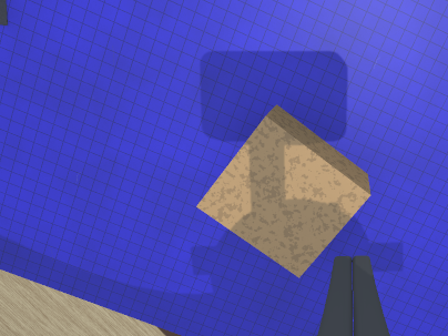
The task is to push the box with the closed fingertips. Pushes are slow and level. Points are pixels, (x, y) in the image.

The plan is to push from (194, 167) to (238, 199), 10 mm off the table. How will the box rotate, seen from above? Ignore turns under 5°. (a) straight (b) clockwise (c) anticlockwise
c
